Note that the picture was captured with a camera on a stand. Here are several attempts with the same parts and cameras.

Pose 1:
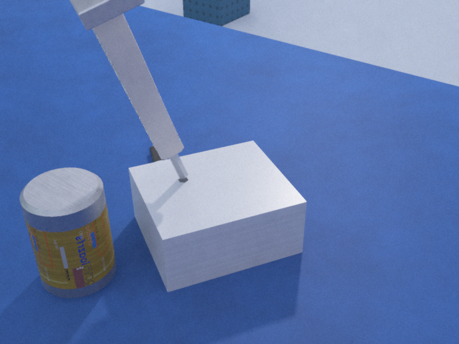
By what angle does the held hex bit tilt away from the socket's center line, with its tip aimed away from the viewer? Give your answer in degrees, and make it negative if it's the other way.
5.6
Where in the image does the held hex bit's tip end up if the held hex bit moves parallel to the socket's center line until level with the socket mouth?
(183, 178)

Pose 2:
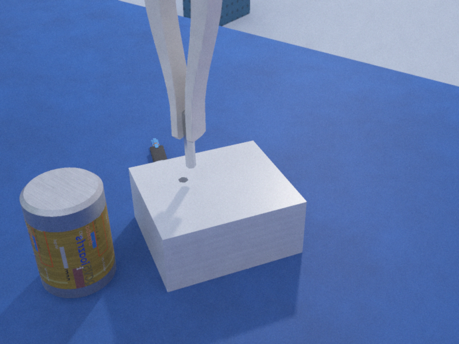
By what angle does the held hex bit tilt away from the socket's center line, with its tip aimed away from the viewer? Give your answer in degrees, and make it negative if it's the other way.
2.5
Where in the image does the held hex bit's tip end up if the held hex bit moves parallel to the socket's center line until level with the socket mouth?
(191, 178)

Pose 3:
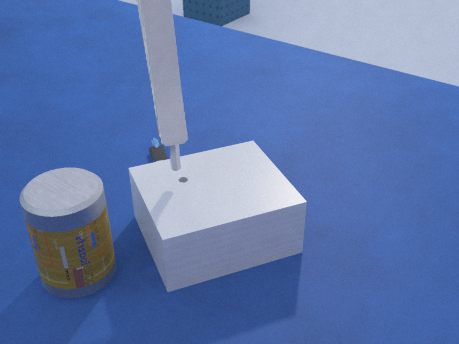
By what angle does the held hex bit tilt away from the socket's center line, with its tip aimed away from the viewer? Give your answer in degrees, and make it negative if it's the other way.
6.1
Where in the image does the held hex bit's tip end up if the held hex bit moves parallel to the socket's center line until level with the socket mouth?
(176, 181)

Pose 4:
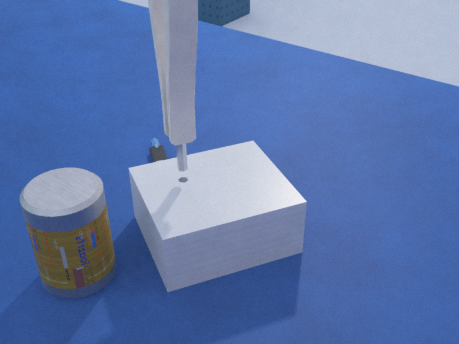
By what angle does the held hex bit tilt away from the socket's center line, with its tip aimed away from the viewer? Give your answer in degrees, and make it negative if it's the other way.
0.0
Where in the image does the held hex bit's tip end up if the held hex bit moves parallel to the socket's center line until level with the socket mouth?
(183, 179)

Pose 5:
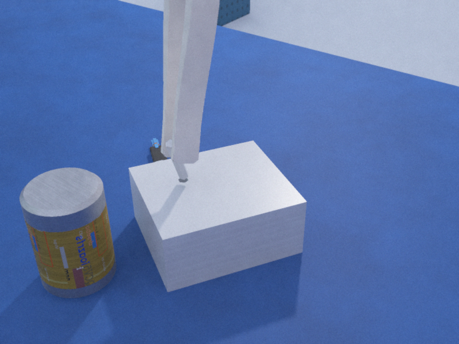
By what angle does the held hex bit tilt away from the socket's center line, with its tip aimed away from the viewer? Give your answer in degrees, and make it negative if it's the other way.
27.0
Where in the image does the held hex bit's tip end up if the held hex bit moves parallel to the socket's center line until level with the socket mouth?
(184, 180)

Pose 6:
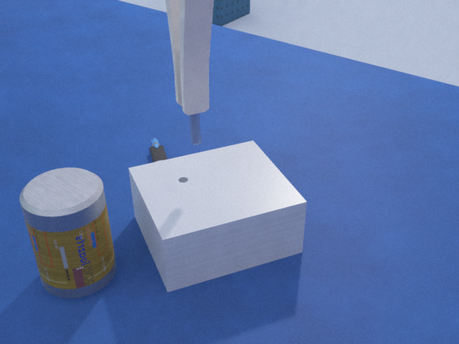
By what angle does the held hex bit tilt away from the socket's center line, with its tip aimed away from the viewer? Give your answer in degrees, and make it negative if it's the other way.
-6.6
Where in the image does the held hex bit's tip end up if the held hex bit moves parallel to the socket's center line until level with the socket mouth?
(198, 178)
